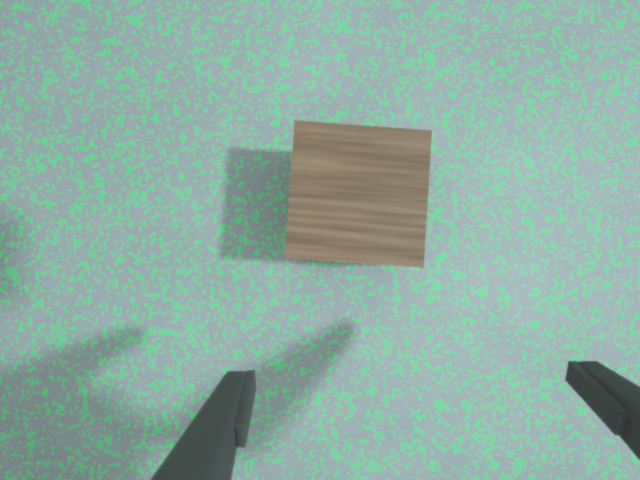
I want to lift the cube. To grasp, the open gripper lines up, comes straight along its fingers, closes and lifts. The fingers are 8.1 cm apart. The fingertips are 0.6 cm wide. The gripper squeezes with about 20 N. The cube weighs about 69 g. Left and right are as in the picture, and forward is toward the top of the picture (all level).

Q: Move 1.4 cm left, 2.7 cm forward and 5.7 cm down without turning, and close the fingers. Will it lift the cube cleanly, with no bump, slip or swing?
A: No.
